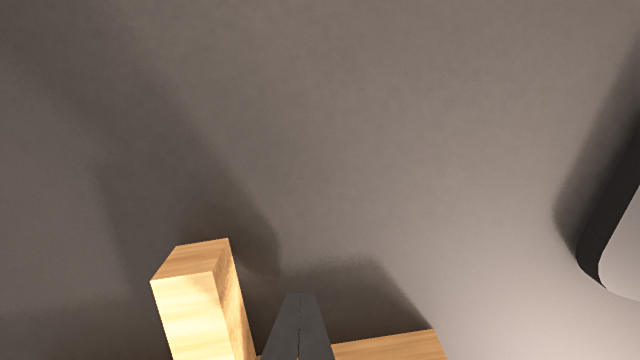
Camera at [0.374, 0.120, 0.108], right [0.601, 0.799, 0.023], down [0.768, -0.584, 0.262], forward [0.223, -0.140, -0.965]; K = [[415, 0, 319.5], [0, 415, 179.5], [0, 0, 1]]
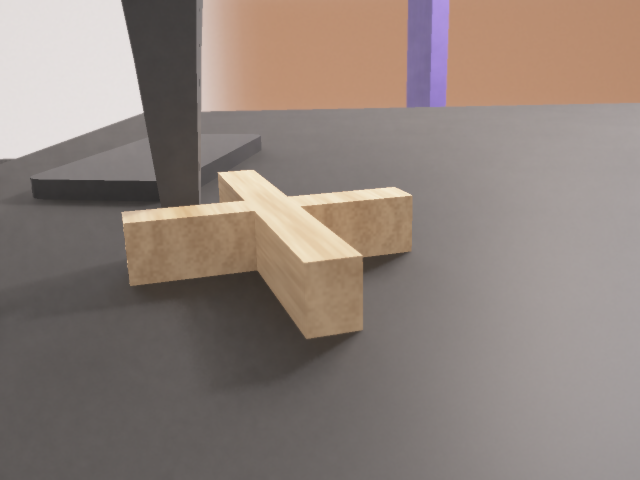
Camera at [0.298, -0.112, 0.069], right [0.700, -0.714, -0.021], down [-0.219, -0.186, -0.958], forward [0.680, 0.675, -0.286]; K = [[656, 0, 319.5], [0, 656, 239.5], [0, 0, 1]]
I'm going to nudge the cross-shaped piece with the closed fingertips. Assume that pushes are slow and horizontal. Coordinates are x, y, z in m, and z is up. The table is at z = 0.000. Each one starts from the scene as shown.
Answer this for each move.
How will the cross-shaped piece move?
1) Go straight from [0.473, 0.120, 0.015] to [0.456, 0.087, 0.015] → It slides along with almost no turn.
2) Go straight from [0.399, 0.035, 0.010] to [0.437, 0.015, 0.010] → It slides, and turns counterclockwise by about 25° (seen from above).
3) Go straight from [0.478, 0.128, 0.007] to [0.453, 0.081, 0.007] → It slides along with almost no turn.
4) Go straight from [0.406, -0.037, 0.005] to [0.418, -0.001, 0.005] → It slides along with almost no turn.
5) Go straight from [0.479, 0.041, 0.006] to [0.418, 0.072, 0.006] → It slides, and turns counterclockwise by about 35° (seen from above).
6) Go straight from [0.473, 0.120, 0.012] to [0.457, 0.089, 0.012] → It slides along with almost no turn.
